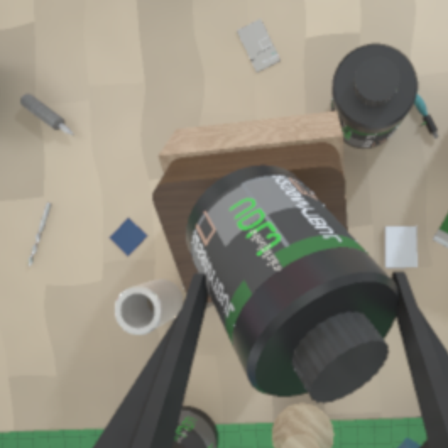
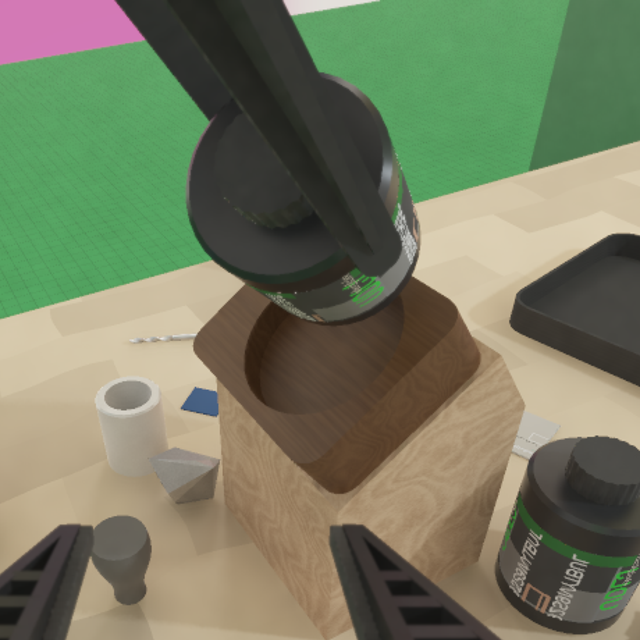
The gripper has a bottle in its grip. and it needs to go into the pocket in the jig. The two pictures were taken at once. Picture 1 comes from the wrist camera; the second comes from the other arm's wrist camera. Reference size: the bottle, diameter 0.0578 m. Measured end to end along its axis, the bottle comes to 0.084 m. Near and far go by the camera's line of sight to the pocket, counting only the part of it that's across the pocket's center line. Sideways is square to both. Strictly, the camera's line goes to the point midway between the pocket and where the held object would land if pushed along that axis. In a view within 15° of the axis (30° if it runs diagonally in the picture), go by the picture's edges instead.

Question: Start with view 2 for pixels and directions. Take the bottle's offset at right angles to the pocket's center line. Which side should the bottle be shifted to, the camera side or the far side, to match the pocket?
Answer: The camera side, 8.9 mm.

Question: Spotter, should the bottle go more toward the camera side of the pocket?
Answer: Yes

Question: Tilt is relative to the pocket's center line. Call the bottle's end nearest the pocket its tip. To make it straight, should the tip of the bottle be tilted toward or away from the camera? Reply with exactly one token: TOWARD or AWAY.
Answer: TOWARD

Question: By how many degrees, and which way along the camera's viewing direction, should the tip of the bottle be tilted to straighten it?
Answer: 27° toward the camera

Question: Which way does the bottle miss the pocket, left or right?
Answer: right
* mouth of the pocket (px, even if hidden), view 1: [269, 240]
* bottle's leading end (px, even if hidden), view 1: [249, 221]
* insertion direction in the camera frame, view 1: [0.00, -0.57, 0.82]
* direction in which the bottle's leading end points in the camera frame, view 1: [-0.46, -0.59, 0.67]
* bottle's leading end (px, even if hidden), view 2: [338, 247]
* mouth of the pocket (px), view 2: [318, 336]
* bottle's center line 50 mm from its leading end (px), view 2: [302, 201]
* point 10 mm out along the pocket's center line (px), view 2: [307, 322]
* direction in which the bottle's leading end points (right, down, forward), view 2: [0.39, 0.04, 0.92]
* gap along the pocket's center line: 22.0 mm
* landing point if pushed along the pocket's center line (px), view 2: [362, 283]
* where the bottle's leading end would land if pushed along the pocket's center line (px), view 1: [253, 197]

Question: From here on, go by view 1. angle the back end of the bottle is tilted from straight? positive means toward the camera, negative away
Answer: -2°

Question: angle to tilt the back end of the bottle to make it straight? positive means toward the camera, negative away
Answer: +2°
